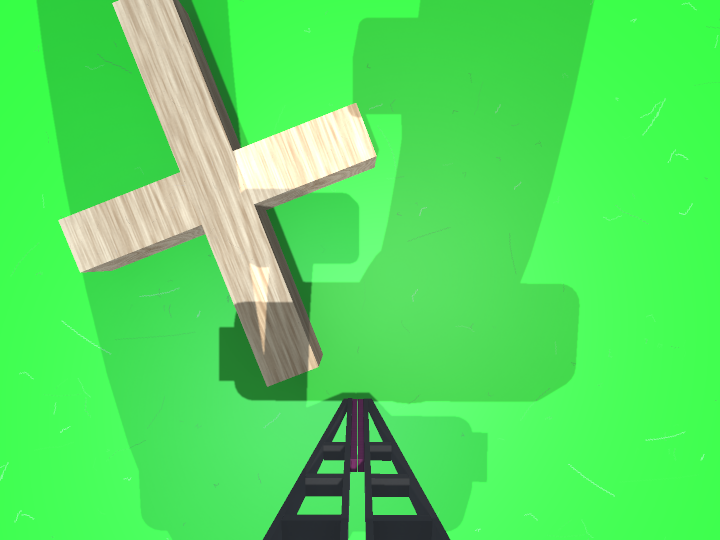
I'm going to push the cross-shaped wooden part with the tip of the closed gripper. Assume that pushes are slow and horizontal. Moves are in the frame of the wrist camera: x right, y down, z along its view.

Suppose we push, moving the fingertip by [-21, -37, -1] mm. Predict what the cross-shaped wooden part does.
It slides along with almost no turn.
